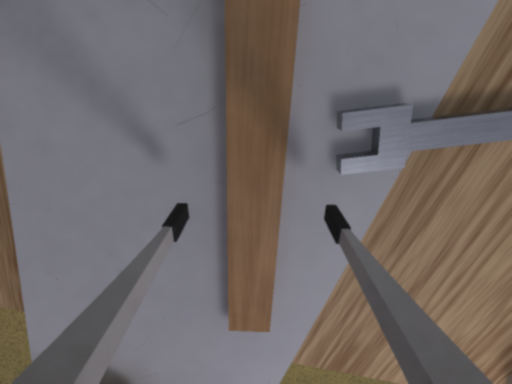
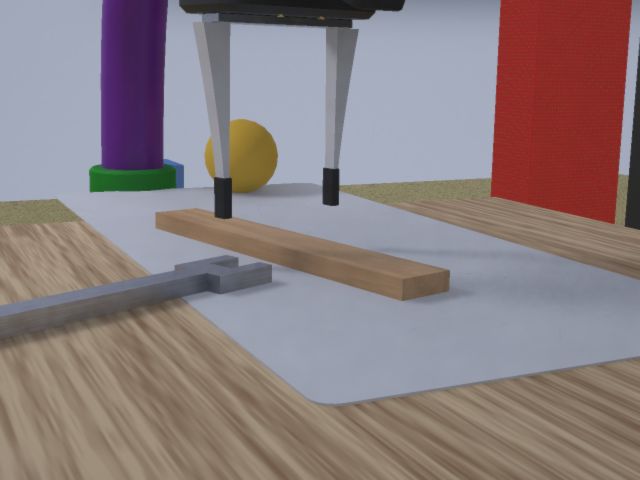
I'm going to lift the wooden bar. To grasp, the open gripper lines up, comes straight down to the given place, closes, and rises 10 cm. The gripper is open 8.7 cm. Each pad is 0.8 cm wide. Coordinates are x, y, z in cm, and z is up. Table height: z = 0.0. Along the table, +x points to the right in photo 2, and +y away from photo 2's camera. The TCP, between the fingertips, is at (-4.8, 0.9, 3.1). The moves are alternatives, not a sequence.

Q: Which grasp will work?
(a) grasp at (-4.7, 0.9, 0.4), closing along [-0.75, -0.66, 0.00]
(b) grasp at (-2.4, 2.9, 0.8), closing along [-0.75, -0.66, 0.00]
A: (a)
